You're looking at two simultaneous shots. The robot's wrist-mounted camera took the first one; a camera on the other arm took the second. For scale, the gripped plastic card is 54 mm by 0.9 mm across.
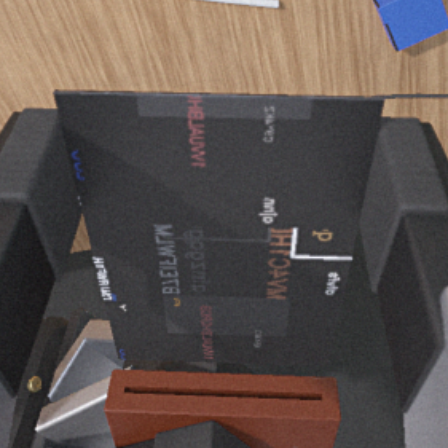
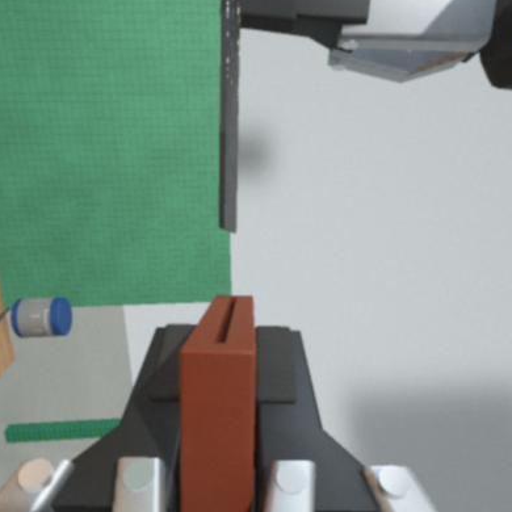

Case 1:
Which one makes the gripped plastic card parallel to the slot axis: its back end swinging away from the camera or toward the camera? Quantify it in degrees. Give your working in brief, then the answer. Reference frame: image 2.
Tip at [230, 231]
30 mm back along its center line: [232, 80]
If it were straight, that would be at [232, 80]
The difference has a component of 0.2 px toward the camera
At about 1.85 px/mm, that's 0.2 / 1.85 = 0.1 mm
Its back end leans asin(0.1 / 30) = 0° that way
Answer: 0°
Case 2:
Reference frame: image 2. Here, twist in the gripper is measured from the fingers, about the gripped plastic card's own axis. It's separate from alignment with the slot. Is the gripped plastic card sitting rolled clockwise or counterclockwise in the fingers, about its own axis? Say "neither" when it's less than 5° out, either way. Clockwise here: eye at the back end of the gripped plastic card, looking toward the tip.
neither
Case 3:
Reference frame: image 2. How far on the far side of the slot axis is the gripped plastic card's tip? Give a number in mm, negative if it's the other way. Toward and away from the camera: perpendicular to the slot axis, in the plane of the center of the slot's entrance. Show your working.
Image 2: tip at [230, 231], slot at [228, 313]
Image 1: tip at [223, 361], slot at [222, 393]
Let g be the gap along the axis, d the offset away from image 2's camera, and s the offset to the right in image 2
s ≈ 0.0 mm
In image 2 it looks 17.2 mm out along the axis: 0.99 g + 0.17 d = 17.2
In image 1 it looks 0.1 mm across the axis (right is positive): 1.0 d - 0.01 s = 0.1
Solving: g = 17.4 mm, d = 0.1 mm
Answer: 0.1
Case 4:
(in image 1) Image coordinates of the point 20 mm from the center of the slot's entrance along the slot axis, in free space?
[222, 356]
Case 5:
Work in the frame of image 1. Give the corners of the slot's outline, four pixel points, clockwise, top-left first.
[127, 386], [319, 393], [320, 400], [125, 393]
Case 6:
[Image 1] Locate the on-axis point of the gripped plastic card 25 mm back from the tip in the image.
[221, 306]
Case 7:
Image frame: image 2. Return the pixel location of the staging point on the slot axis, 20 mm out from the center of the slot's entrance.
[230, 219]
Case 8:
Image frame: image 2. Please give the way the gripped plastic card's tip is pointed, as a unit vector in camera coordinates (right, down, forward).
[-0.02, 0.99, 0.15]
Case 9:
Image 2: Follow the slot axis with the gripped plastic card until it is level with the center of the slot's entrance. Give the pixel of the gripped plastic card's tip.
[228, 313]
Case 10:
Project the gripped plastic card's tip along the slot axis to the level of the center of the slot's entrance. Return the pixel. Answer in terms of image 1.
[223, 393]
